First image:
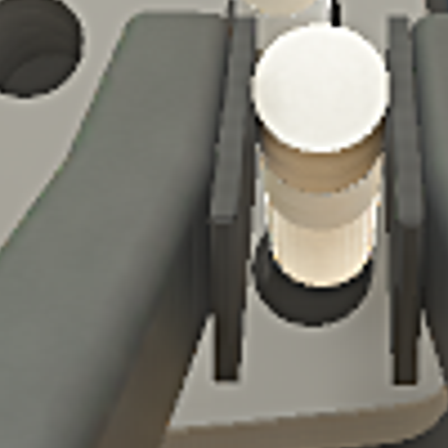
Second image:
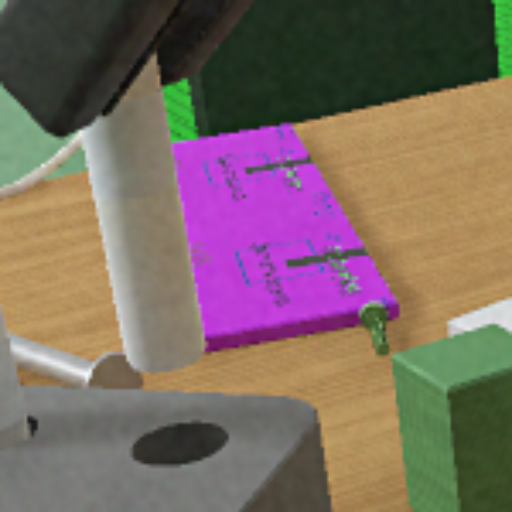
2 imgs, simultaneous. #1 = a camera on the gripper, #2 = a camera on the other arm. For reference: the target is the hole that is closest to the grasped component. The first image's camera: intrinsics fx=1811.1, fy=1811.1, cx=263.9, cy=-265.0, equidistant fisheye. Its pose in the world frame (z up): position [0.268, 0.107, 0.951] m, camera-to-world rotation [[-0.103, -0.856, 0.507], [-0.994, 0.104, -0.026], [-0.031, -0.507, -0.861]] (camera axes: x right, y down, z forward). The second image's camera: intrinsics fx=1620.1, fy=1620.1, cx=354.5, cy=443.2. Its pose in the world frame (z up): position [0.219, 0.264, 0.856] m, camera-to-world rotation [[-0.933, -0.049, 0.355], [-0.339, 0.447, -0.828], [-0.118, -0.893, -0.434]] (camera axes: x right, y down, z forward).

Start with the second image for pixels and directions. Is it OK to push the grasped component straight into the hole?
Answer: Yes. It's lined up and straight, so slide it straight in.
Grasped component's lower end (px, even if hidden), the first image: [321, 238]
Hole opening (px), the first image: [312, 267]
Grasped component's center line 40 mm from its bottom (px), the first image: [320, 105]
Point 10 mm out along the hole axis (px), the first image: [312, 243]
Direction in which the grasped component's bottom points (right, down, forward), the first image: [0.03, 0.51, 0.86]
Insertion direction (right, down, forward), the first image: [0.03, 0.51, 0.86]
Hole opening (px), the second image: [179, 443]
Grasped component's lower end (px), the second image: [167, 358]
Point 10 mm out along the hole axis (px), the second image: [166, 371]
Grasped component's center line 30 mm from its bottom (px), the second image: [123, 118]
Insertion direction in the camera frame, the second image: [0.12, 0.89, 0.43]
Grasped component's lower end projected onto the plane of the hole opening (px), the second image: [182, 440]
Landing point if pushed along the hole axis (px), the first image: [321, 266]
